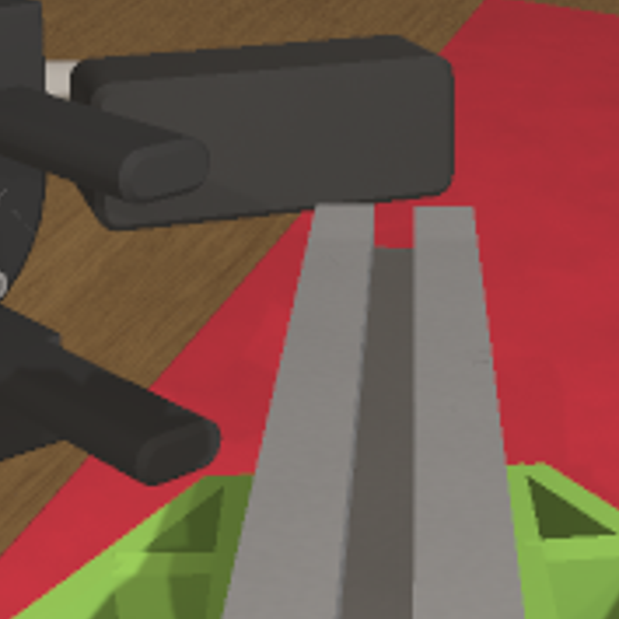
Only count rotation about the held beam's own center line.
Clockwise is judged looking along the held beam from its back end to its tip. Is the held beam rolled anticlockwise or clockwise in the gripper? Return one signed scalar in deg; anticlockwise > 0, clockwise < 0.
-3
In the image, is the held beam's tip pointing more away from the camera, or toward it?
Away
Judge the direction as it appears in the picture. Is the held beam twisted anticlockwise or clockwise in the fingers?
Clockwise
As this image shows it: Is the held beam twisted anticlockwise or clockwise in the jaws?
Clockwise
